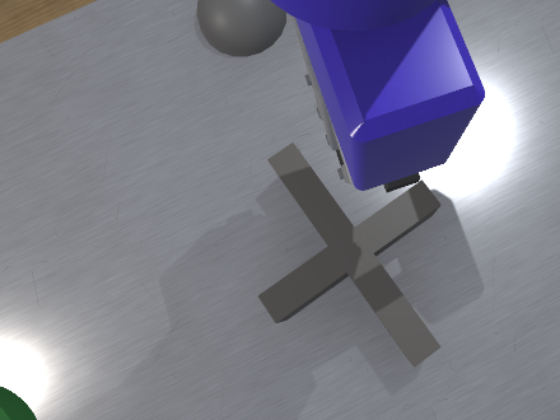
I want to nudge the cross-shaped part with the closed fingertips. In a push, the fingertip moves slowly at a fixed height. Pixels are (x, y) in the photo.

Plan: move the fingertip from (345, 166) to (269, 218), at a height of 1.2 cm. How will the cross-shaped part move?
It slides, and turns counterclockwise by about 40° (seen from above).
